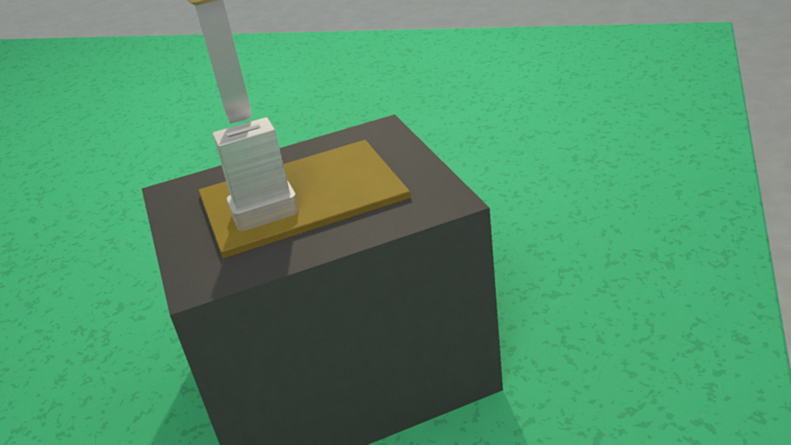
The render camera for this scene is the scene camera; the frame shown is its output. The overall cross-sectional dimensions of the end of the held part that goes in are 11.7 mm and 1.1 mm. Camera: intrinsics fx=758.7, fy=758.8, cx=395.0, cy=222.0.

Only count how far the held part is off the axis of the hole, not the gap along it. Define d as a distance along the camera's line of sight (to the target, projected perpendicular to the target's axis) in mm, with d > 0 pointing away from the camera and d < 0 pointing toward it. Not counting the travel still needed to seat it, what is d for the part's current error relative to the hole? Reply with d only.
10.9
